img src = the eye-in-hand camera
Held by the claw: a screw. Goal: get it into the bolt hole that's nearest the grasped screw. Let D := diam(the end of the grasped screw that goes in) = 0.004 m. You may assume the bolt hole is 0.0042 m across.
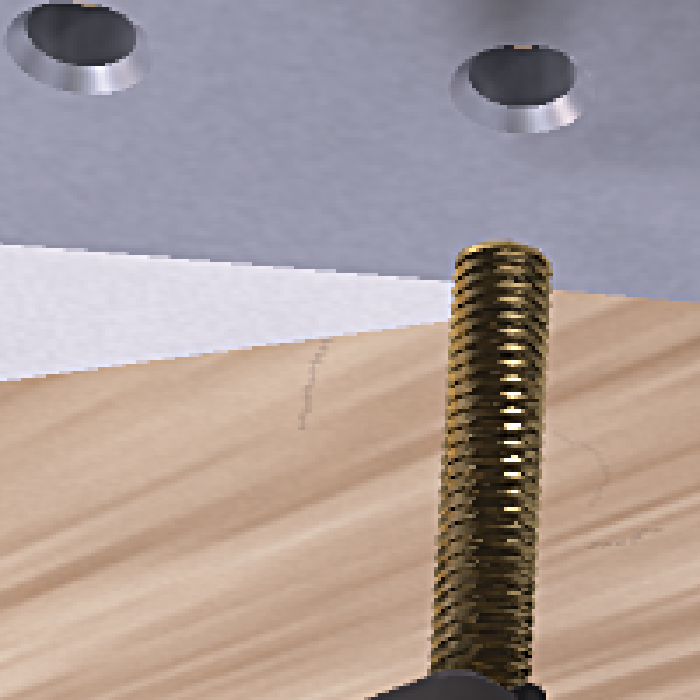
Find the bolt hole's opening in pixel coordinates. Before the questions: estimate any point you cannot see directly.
(522, 90)

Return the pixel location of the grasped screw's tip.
(503, 264)

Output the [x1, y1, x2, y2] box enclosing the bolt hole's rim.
[468, 56, 576, 122]

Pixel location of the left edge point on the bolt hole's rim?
(468, 89)

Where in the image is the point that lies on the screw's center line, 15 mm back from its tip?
(483, 613)

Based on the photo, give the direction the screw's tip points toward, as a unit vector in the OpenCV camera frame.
[0.05, -0.94, 0.33]

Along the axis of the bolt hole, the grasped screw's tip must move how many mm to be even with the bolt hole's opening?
6 mm

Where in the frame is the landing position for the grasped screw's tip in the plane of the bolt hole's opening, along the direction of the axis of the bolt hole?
(504, 143)

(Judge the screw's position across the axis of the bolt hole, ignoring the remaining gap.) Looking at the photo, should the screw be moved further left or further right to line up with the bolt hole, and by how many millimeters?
Further right, 1 mm

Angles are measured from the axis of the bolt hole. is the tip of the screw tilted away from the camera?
no

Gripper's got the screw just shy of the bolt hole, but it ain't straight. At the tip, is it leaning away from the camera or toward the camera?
Toward

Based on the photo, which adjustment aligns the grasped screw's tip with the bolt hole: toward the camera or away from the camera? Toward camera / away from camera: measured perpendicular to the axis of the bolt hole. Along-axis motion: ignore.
Toward

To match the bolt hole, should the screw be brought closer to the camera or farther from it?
Closer

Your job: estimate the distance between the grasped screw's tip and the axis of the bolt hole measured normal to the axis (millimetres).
4 mm
